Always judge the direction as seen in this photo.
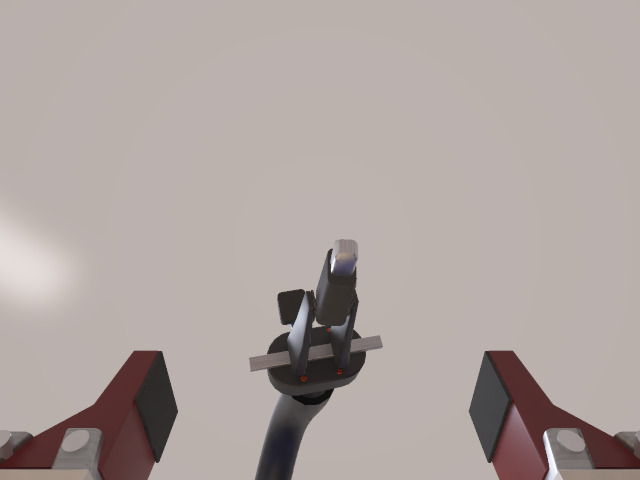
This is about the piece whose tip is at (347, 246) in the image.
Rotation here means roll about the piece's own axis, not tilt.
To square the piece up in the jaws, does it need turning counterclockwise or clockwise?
Counterclockwise
